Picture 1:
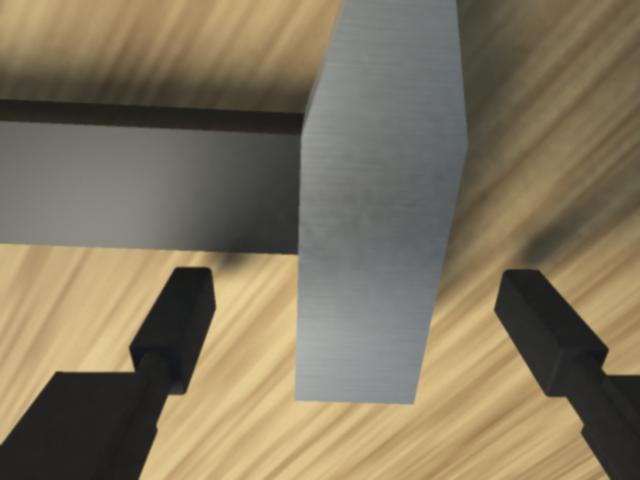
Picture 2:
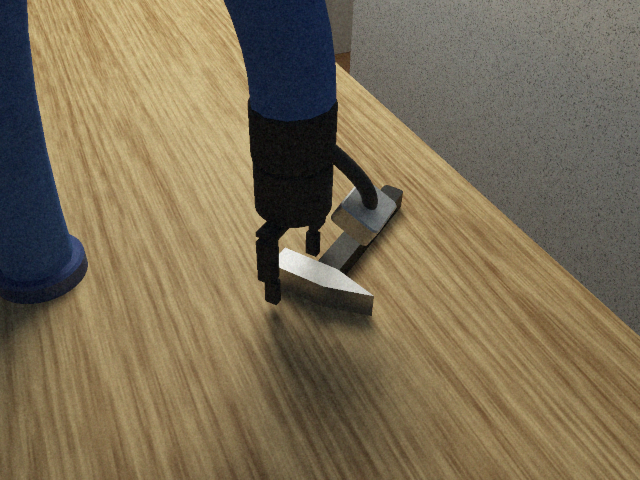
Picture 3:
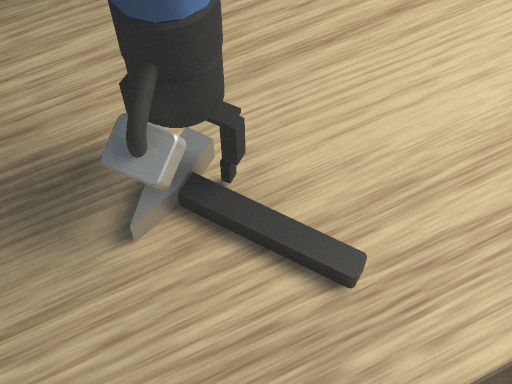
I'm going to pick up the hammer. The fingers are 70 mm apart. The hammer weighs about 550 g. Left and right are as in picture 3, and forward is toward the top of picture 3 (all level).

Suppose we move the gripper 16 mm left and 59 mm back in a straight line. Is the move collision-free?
No.
